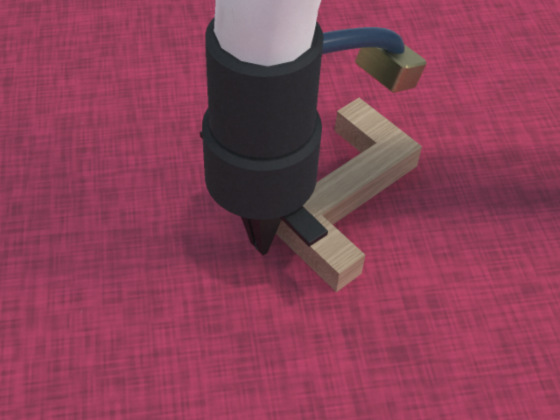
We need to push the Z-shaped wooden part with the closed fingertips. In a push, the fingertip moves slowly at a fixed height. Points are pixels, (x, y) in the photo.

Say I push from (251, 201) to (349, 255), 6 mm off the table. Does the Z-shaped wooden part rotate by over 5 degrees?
Yes.
